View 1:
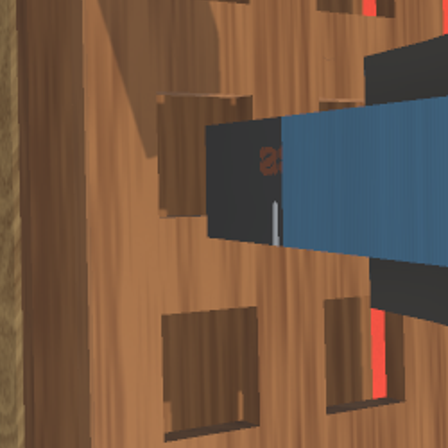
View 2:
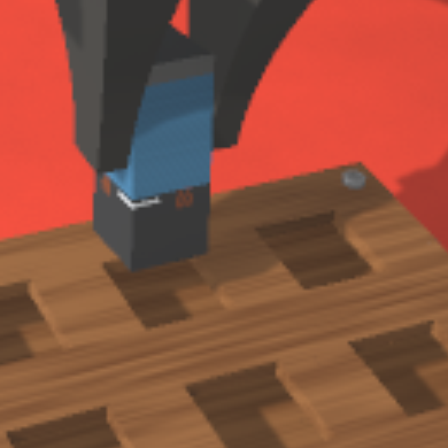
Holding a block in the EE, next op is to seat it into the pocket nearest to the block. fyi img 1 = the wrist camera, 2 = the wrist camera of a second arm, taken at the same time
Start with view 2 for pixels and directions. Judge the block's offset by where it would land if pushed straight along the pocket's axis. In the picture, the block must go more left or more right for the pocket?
More right
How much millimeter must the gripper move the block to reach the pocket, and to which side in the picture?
4.1 mm to the right
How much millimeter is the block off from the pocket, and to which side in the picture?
4.1 mm to the left
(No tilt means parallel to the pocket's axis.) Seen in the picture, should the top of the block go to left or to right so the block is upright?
right
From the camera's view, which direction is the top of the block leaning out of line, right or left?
Left
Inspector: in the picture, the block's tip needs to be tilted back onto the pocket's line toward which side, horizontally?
Left
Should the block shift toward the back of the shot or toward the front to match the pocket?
Toward the back
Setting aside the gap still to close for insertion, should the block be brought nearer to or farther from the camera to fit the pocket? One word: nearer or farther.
farther
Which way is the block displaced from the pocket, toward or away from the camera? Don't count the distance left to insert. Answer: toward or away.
toward
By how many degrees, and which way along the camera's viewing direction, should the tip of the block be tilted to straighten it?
8° away from the camera
